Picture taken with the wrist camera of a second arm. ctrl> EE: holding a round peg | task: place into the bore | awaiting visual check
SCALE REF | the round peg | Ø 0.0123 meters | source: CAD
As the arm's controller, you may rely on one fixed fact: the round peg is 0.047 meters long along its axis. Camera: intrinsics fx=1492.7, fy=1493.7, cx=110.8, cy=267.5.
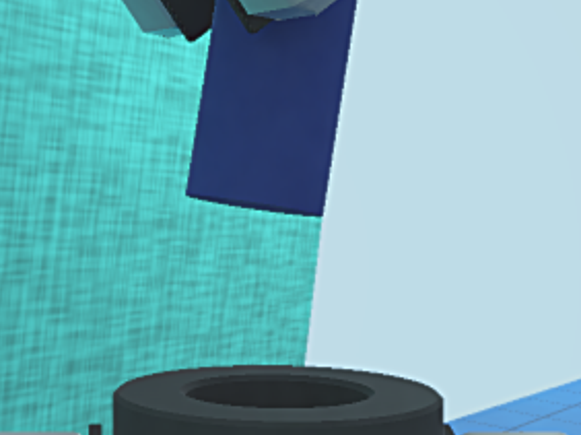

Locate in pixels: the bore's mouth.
[276, 390]

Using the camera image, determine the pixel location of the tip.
[253, 206]

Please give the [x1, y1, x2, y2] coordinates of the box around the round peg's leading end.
[185, 194, 323, 217]

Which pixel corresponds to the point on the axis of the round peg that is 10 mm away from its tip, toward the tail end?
[271, 93]

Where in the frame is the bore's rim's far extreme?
[275, 375]

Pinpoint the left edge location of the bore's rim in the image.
[185, 388]

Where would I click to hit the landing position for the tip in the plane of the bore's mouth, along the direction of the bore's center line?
[252, 371]

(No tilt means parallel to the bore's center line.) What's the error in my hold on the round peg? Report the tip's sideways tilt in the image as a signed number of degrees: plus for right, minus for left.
-9°

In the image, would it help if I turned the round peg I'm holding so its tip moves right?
Yes

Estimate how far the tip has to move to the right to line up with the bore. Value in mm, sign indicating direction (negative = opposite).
2.0

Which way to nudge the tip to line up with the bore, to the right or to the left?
right

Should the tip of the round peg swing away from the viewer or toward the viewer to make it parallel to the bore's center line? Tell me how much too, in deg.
6° away

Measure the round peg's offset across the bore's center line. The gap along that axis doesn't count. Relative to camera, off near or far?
Far

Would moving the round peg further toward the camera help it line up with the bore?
Yes
